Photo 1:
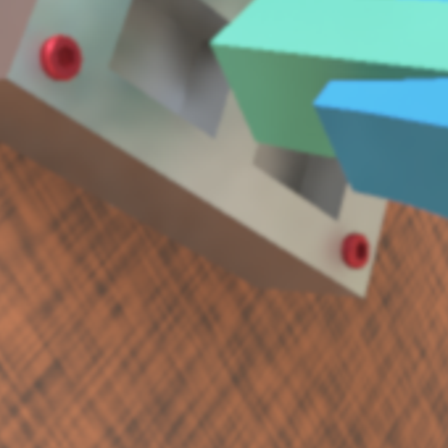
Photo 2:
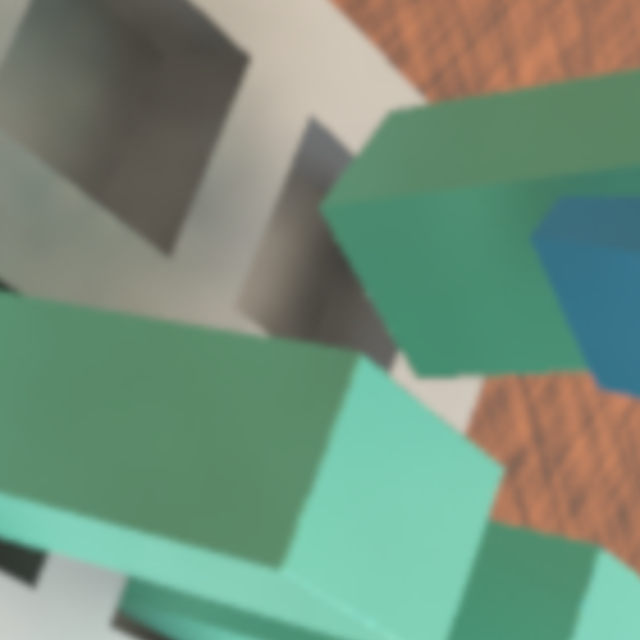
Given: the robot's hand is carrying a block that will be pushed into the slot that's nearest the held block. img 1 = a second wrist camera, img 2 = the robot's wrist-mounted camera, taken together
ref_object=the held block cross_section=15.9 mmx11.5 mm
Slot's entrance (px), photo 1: (181, 50)
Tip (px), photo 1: (259, 66)
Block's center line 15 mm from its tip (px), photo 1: (355, 79)
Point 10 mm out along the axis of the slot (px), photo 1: (237, 42)
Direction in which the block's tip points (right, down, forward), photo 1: [-0.66, -0.12, 0.75]
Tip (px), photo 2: (401, 245)
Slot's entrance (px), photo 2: (344, 269)
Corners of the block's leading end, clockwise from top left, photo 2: (387, 110), (476, 279), (414, 380), (317, 206)
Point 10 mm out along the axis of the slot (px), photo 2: (451, 283)
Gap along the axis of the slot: 0.88 cm
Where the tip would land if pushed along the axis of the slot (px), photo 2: (305, 233)
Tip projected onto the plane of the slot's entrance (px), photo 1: (209, 72)
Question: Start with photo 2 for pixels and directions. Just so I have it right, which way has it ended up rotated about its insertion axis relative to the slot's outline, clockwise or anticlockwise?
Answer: Clockwise
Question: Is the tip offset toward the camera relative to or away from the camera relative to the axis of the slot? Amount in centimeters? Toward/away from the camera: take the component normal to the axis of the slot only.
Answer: Toward, 0.53 cm
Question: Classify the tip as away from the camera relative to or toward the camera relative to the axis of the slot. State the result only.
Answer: Toward
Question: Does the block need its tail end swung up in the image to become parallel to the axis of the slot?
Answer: No
